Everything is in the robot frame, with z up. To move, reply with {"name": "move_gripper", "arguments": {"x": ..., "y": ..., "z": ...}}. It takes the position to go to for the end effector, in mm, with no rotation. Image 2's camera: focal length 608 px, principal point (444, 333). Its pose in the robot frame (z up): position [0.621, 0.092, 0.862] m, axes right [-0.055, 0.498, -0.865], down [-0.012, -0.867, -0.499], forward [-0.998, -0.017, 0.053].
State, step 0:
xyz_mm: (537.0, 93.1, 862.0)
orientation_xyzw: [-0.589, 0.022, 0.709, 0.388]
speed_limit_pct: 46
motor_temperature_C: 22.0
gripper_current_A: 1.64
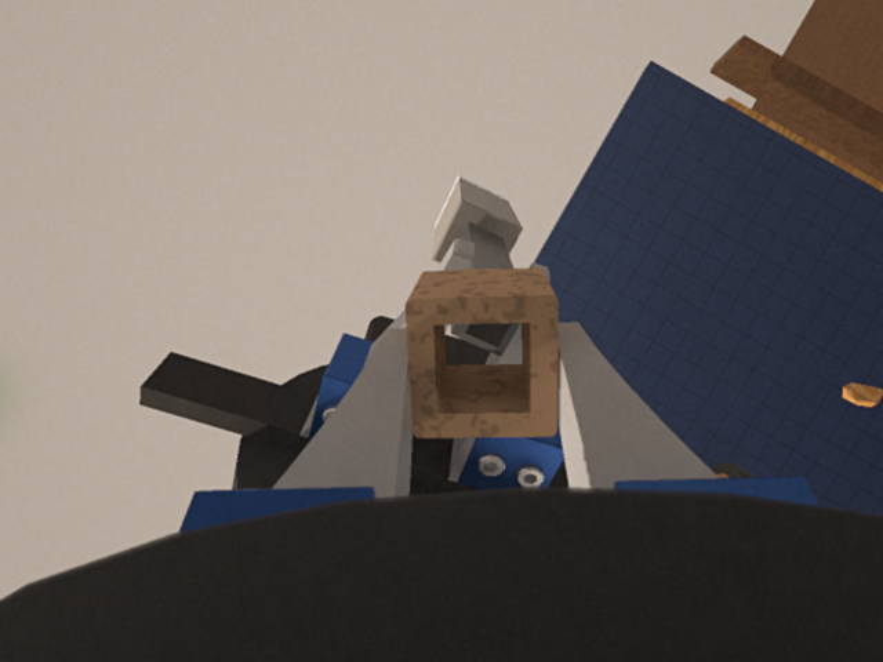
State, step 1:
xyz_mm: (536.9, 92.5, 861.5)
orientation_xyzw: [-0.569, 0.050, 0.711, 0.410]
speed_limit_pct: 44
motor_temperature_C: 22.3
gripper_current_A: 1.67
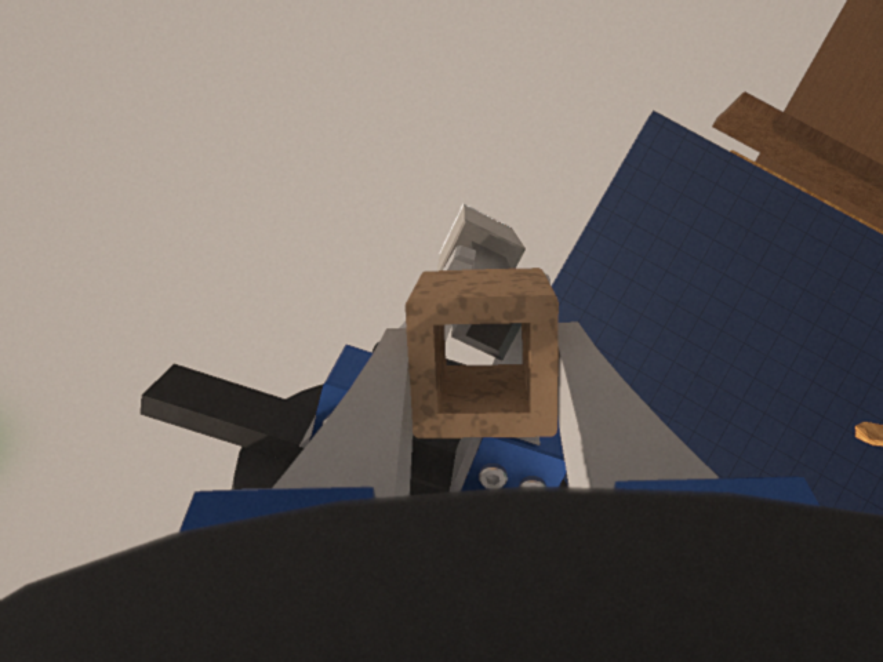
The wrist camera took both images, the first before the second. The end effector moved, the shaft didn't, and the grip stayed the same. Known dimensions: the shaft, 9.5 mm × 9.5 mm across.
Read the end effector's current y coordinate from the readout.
92.5 mm
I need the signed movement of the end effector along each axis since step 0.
(-0.1, -0.6, -0.5)
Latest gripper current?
1.67 A
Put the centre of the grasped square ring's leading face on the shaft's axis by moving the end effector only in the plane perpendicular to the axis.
{"name": "move_gripper", "arguments": {"x": 536.5, "y": 92.2, "z": 859.8}}
